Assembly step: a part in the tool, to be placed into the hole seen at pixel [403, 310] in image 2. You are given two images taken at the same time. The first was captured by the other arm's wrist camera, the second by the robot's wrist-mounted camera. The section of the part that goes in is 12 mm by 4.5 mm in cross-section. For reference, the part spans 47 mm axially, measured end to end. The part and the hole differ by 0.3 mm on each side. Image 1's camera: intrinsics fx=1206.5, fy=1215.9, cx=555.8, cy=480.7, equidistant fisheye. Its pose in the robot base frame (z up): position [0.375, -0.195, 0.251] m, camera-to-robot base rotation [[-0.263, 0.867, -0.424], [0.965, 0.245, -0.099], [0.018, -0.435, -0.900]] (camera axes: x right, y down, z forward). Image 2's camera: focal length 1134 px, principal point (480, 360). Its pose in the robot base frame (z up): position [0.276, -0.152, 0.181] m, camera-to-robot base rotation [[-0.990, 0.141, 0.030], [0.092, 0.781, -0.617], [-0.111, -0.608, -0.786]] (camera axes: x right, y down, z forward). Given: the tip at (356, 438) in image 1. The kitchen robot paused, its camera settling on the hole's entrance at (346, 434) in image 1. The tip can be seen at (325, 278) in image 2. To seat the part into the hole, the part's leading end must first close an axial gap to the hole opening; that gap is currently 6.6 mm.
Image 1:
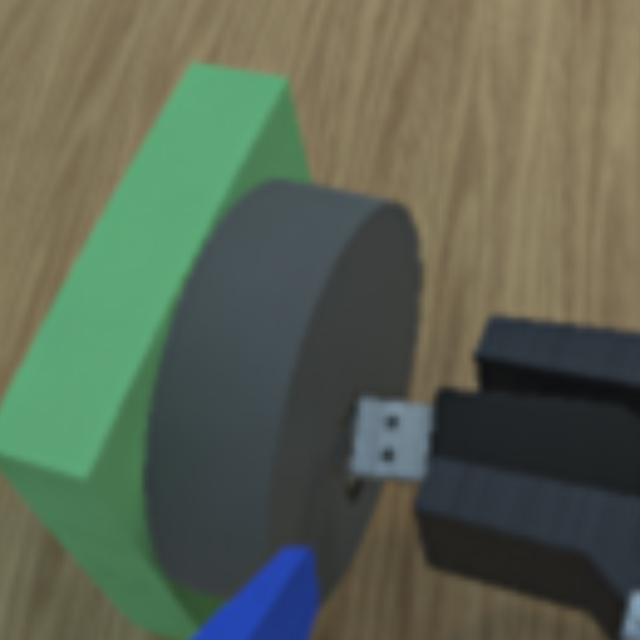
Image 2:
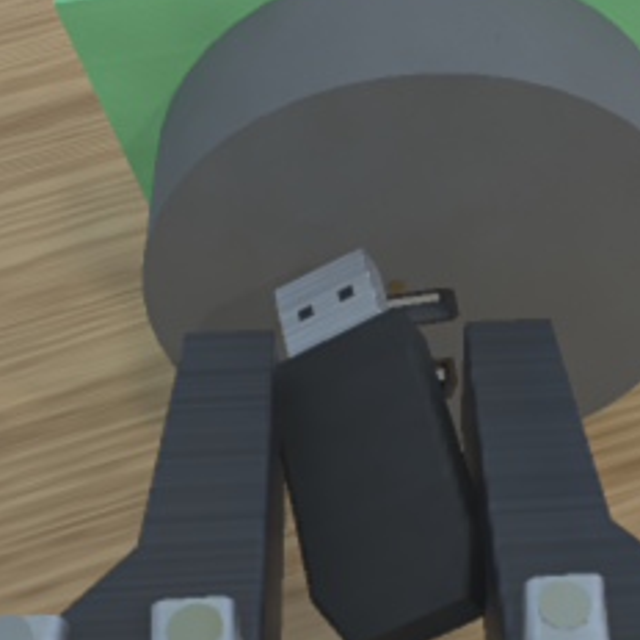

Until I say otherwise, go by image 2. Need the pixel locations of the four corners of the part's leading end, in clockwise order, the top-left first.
(272, 290), (361, 245), (377, 267), (290, 310)
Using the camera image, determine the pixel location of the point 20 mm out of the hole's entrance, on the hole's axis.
(412, 433)
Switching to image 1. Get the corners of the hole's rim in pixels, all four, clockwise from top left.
(356, 396), (360, 410), (336, 472), (332, 459)
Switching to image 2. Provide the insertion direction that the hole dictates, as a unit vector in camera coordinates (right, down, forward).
[-0.09, -0.78, 0.62]
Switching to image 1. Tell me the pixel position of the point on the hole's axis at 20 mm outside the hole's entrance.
(455, 462)
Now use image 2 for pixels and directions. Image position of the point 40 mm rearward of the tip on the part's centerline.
(401, 568)
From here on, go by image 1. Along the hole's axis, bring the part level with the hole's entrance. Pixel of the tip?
(318, 428)
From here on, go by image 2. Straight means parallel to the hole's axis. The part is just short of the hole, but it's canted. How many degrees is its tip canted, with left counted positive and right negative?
+10°
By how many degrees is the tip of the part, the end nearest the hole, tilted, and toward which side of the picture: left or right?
10° to the left
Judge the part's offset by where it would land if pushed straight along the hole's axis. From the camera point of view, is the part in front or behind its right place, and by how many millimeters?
In front, 13.9 mm
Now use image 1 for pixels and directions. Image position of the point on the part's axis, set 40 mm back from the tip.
(607, 462)
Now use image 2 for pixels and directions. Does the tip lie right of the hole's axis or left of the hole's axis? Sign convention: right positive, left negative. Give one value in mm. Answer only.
-9.7
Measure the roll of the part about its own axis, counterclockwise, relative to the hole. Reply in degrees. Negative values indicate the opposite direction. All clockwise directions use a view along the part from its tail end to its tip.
15
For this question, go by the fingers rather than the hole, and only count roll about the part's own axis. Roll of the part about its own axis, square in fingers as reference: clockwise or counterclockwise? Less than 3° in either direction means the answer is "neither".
counterclockwise
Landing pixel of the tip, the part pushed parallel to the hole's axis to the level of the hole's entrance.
(325, 239)
